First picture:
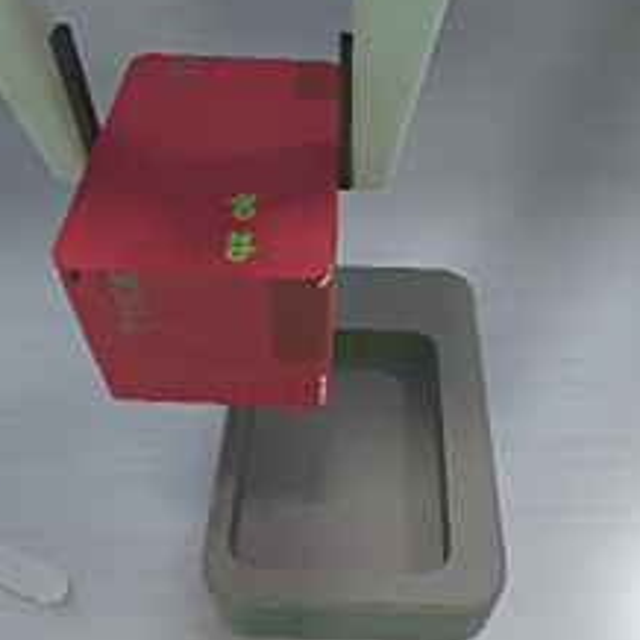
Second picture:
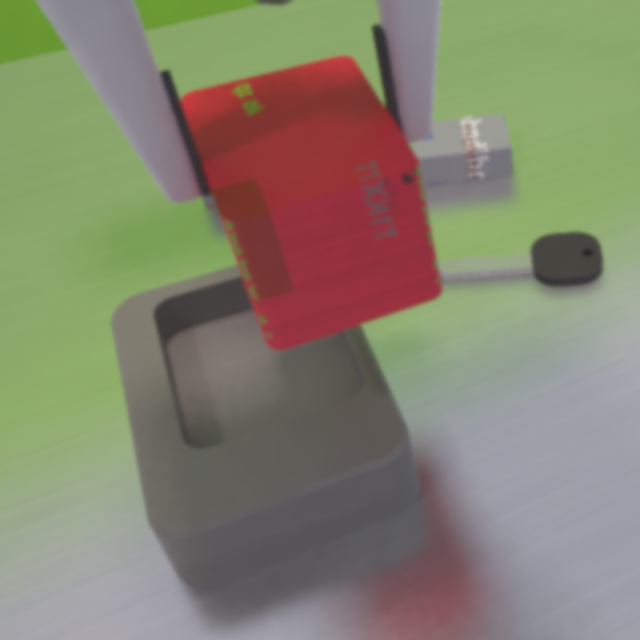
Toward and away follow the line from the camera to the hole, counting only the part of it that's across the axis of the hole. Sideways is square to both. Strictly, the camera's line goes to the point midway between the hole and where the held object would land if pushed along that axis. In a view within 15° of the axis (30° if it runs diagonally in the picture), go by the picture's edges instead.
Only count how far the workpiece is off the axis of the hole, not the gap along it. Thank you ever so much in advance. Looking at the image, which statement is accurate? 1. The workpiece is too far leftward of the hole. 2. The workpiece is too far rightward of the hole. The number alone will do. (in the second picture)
2

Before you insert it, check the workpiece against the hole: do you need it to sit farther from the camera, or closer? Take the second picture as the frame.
Farther

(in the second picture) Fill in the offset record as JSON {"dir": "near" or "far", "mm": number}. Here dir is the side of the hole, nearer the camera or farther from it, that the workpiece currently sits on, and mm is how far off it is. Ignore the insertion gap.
{"dir": "near", "mm": 13.5}
